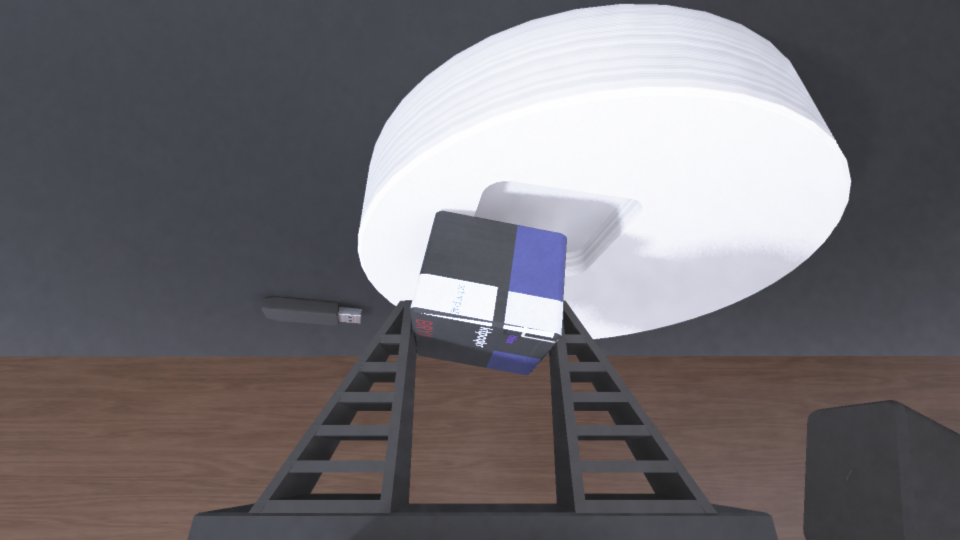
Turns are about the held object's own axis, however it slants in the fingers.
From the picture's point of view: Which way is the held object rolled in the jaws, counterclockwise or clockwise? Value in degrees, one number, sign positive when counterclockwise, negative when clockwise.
-6
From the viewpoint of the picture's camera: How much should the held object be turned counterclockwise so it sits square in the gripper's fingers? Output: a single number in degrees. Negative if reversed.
6
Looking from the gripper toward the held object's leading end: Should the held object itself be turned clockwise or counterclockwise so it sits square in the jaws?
Counterclockwise
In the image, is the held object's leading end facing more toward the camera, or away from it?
Away
